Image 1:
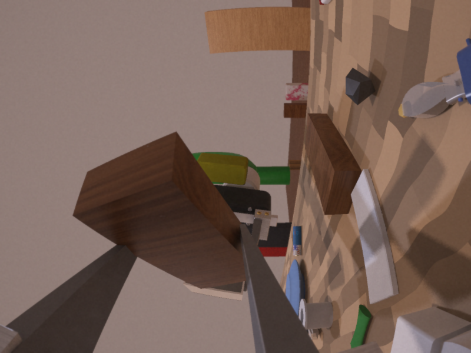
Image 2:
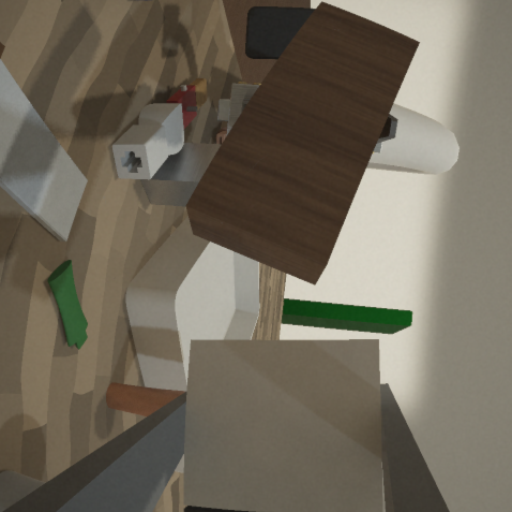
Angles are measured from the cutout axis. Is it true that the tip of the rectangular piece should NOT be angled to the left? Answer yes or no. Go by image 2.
yes
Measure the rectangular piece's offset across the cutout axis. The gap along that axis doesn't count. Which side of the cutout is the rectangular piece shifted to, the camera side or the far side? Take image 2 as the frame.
The far side, 3.2 mm.
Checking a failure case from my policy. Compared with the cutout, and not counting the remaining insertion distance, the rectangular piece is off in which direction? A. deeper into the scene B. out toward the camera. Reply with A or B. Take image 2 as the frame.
A
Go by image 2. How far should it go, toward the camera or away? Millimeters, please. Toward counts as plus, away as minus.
+3.2 mm
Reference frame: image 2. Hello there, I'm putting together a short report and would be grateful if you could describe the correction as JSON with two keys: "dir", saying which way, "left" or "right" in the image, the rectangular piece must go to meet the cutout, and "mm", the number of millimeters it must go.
{"dir": "right", "mm": 11.4}
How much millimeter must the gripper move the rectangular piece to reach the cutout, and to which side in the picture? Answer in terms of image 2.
11.4 mm to the right
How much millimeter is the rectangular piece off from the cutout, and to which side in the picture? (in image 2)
11.4 mm to the left
